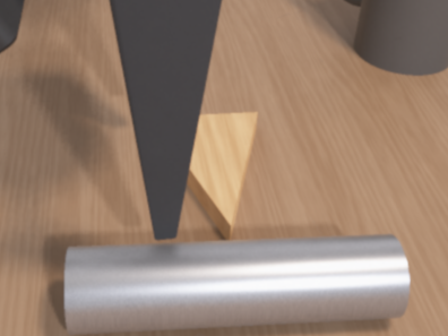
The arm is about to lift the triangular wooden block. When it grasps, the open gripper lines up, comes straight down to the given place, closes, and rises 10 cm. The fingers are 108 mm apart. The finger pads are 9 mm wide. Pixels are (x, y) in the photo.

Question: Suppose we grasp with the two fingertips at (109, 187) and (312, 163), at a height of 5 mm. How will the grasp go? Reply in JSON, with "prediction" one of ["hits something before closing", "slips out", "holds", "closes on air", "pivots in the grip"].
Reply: {"prediction": "holds"}
